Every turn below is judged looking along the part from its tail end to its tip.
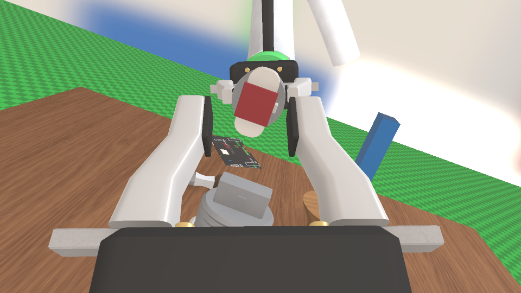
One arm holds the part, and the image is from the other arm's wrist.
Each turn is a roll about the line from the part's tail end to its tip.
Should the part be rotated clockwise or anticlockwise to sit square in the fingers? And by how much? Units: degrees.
21° clockwise
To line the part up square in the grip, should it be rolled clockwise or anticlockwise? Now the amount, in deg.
21° clockwise
